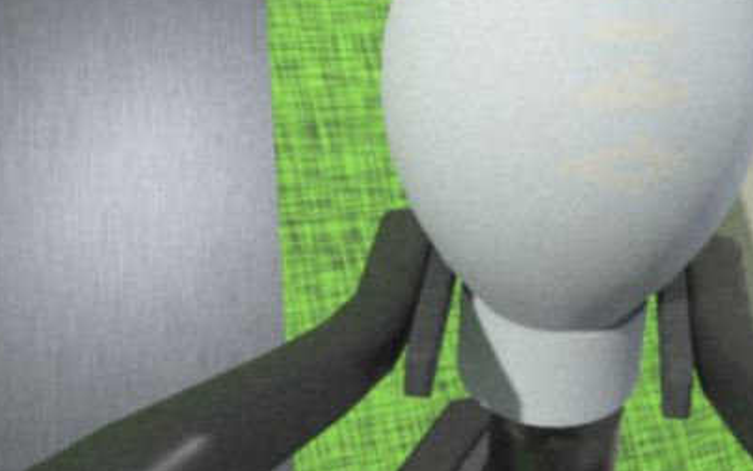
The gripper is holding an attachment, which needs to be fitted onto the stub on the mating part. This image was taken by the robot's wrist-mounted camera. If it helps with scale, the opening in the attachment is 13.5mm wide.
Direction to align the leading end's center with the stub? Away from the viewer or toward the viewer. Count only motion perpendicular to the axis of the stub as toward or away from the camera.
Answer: away
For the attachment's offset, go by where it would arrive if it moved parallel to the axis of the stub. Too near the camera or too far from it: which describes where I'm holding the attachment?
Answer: Too near the camera.
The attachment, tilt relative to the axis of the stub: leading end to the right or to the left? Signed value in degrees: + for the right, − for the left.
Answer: 0
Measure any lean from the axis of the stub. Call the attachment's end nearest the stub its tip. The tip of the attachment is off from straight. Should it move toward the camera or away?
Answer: away
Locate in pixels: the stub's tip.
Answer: x=558, y=387
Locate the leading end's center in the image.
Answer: x=547, y=366
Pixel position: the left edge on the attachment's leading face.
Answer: x=456, y=357
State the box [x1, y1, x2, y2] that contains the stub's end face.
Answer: [505, 348, 611, 429]
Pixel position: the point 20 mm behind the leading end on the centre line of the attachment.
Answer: x=564, y=189
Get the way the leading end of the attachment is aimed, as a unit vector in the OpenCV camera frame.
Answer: [-0.08, 0.91, 0.40]
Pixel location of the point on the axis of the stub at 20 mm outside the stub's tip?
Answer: x=572, y=232
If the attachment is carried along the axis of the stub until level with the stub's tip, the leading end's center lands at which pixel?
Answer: x=545, y=392
